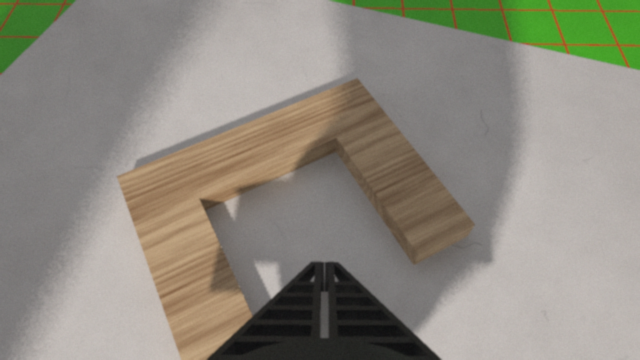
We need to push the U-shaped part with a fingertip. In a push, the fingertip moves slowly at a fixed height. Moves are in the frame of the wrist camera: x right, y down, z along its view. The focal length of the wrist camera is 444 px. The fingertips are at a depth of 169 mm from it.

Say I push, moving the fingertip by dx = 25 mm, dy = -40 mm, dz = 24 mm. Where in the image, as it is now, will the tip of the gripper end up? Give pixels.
(381, 164)

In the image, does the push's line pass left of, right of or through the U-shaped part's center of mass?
Right of it

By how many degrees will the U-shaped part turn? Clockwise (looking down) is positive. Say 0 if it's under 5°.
-12
